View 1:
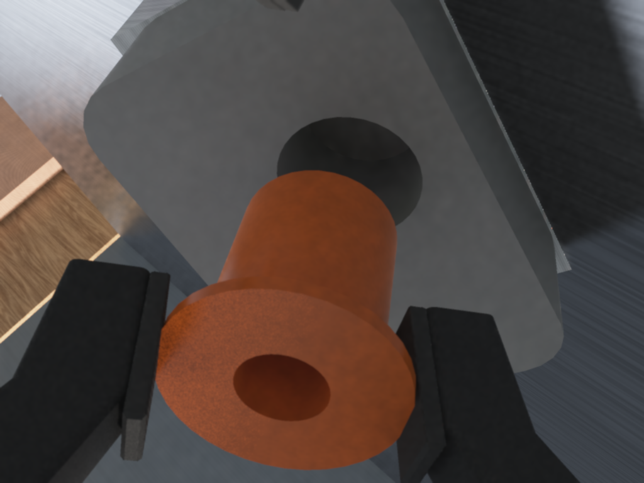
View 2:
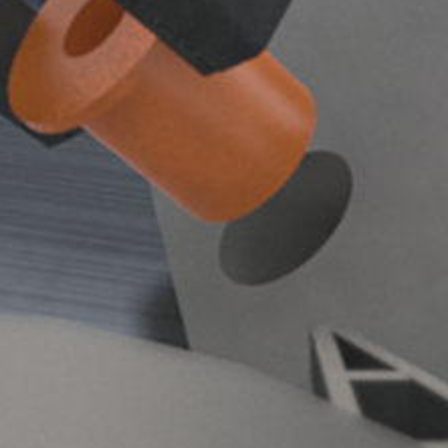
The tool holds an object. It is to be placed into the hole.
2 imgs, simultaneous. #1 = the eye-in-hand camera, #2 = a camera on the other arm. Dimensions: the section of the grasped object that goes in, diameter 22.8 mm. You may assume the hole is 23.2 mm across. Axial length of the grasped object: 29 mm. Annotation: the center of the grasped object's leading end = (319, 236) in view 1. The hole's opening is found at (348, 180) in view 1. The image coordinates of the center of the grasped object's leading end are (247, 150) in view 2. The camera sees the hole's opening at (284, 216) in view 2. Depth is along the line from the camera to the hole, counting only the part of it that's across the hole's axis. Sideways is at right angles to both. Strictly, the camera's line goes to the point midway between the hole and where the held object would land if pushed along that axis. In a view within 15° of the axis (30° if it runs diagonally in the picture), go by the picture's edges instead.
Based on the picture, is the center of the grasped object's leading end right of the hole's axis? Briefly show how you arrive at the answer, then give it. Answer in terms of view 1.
Leading end at (319, 236), hole at (348, 180)
Gap along the axis ≈ 12.1 mm
Pushed straight in, it lands at (332, 186)
Its miss has a component of 14.5 px left
Scale that way ≈ 6.31 px/mm
Offset = 14.5 / 6.31 = 2.3 mm
Final answer: No
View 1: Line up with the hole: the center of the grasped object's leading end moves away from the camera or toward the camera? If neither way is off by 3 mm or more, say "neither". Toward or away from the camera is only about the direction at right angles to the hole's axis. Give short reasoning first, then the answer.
View 1: leading end at (319, 236), hole at (348, 180)
View 2: leading end at (247, 150), hole at (284, 216)
Let g be the gap along the axis, d the offset away from view 1's camera, and s the offset to the right in view 1
s ≈ -2.3 mm
In view 1 it looks 8.9 mm out along the axis: 0.61 g + 0.79 d + 0.01 s = 8.9
In view 2 it looks -3.0 mm across the axis (down is positive): -0.82 d + 0.58 s = -3.0
Solving: g = 12.0 mm, d = 2.0 mm
Final answer: neither
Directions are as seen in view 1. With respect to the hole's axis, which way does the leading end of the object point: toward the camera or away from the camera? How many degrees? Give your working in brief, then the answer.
If it were straight, the object would be seen about 42° from end-on
It's seen about 38° from end-on
Its tail end leans 42 - 38 = 4° toward the camera, so its leading end points away from the camera
Final answer: 4 deg away
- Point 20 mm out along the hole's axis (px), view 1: (328, 266)
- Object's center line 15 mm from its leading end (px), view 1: (302, 305)
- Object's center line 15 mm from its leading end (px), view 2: (173, 86)
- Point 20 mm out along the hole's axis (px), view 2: (193, 128)
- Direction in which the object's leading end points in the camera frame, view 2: [0.64, 0.53, 0.56]
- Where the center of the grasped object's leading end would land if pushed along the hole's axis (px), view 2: (301, 203)
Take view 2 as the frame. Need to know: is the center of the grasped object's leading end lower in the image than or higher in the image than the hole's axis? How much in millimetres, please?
3.0 mm higher
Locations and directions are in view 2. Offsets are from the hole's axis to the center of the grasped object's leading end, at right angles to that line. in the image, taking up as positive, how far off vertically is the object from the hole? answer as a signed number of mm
+3.0 mm
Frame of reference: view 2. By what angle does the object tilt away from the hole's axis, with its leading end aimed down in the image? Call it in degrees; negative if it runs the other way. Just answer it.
-3
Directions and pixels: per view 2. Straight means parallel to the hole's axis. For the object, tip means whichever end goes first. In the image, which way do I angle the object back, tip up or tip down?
Tip down
